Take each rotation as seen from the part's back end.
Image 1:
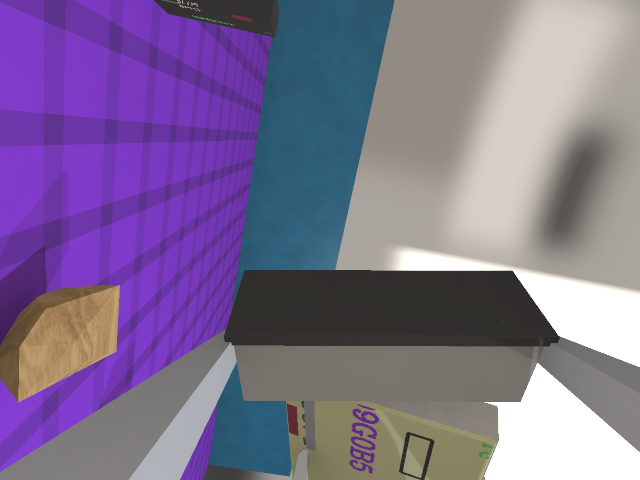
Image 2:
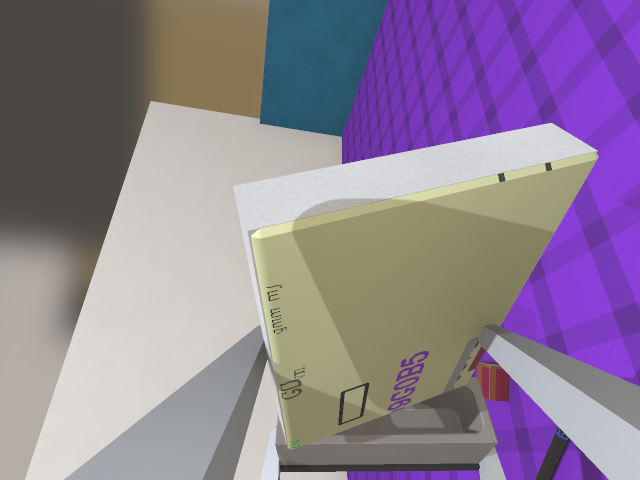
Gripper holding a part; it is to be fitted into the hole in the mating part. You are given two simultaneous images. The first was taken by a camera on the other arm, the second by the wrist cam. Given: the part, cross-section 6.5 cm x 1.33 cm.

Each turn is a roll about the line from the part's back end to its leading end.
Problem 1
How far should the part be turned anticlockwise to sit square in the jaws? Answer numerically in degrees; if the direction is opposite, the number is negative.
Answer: -19
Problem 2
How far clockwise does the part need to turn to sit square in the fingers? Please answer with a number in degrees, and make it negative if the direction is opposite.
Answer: 19
